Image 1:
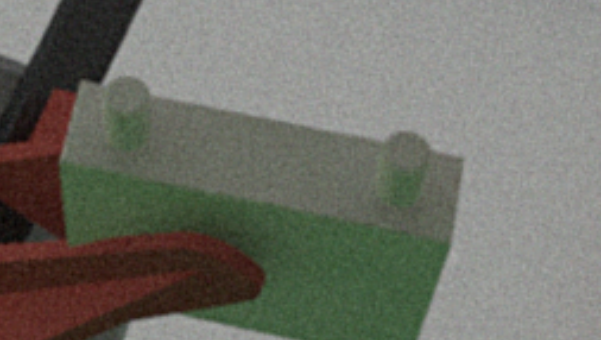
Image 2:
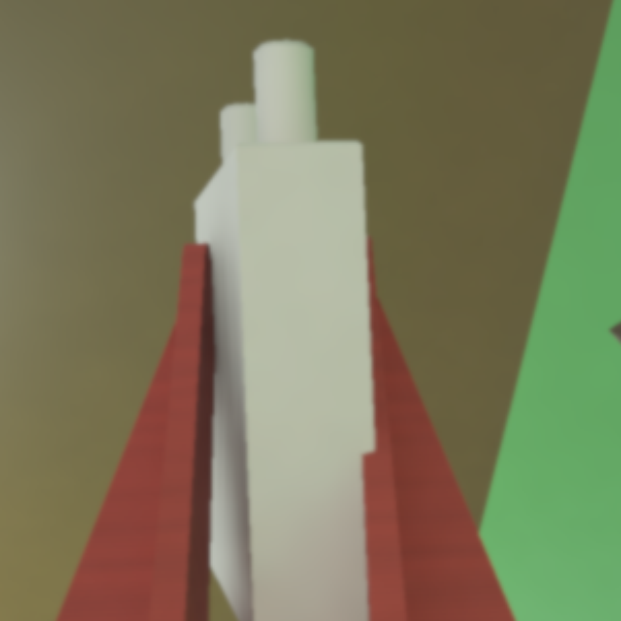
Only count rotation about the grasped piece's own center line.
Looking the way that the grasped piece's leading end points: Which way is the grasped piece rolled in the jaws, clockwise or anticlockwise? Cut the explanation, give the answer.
clockwise
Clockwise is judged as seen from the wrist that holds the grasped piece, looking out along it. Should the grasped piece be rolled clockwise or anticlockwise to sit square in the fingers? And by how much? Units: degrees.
11 deg anticlockwise
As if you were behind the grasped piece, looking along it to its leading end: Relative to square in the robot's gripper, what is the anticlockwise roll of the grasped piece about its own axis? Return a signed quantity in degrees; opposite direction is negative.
-11
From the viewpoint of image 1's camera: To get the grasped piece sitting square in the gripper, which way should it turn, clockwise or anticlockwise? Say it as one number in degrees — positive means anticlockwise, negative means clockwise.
-11
